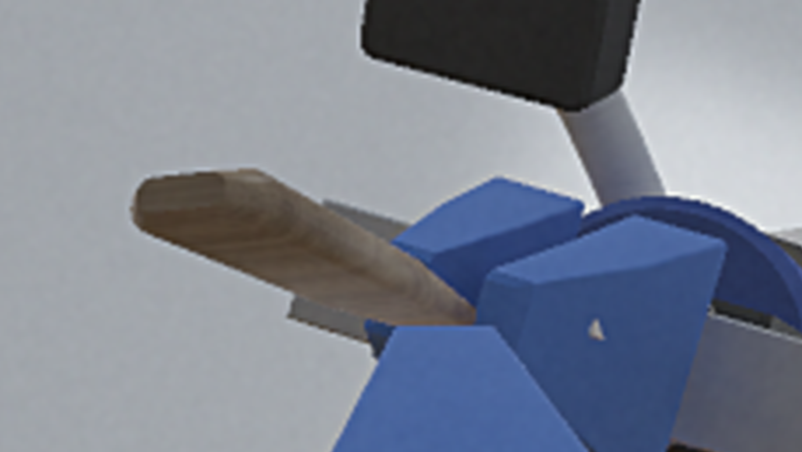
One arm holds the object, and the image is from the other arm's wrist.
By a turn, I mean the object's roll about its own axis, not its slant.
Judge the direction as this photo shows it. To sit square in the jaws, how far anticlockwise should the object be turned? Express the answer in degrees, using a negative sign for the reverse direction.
-22
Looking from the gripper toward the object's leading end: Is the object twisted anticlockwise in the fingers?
no
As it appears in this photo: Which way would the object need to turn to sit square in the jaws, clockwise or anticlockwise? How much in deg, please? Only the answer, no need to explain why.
22° clockwise
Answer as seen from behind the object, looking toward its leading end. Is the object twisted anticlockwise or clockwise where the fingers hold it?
clockwise
